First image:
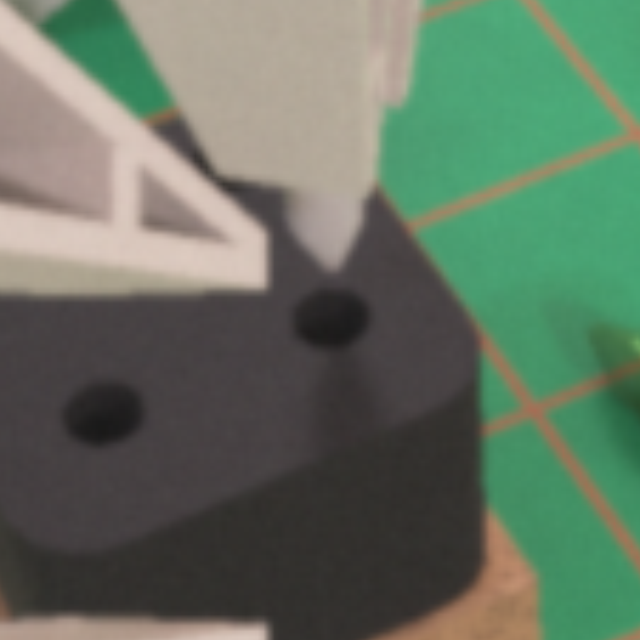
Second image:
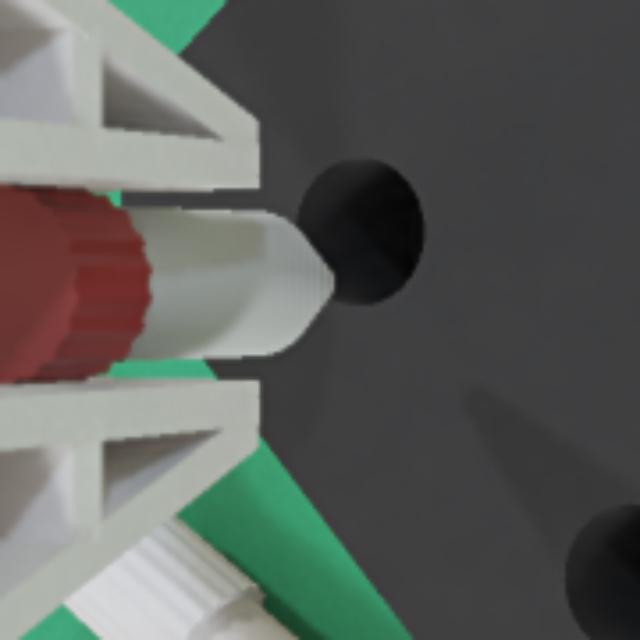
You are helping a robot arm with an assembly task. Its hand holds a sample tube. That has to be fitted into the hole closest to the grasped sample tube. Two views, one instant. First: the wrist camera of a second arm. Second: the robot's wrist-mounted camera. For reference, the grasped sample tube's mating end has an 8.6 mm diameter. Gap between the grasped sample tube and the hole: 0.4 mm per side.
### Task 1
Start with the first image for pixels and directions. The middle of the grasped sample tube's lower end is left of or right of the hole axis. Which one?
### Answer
right
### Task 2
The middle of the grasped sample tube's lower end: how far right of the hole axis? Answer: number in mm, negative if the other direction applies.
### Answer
+1
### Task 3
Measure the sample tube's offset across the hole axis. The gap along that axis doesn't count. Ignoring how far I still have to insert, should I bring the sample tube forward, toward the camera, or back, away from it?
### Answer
I should bring it forward.
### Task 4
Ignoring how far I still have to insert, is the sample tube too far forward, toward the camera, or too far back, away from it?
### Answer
It's too far back.
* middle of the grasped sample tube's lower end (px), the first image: (331, 263)
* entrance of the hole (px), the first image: (331, 318)
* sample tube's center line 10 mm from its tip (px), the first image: (323, 202)
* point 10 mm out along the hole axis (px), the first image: (324, 259)
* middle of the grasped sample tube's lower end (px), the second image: (319, 283)
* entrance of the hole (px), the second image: (359, 231)
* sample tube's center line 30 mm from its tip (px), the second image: (44, 284)
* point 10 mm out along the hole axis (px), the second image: (277, 229)
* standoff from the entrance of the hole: 6 mm
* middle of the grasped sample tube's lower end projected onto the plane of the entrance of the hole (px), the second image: (365, 283)
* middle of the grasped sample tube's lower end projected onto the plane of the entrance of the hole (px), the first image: (334, 297)
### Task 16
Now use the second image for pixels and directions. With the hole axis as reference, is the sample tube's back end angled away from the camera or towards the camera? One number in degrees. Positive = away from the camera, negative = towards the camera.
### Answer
-1.2
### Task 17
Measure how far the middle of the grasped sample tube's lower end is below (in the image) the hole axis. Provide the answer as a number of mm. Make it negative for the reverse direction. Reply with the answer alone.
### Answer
+3
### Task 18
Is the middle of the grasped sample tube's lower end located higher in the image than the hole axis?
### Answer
no
